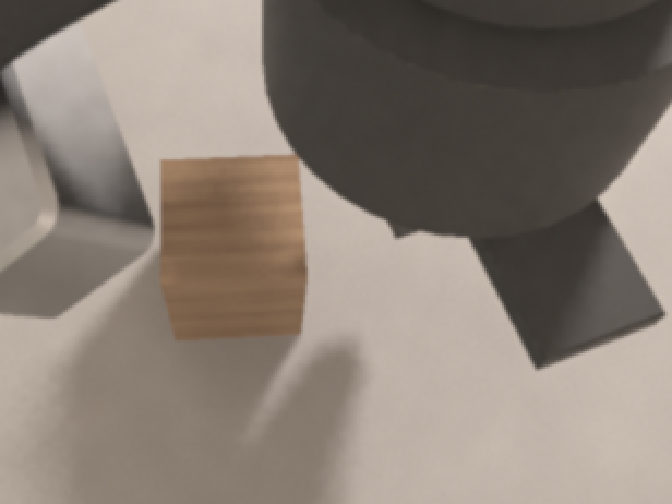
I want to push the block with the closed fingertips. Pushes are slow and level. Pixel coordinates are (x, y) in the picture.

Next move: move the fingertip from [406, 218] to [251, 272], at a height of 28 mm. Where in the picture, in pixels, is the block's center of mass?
[234, 251]

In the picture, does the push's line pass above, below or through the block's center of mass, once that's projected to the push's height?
Below it

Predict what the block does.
It slides, and turns clockwise by about 25° (seen from above).
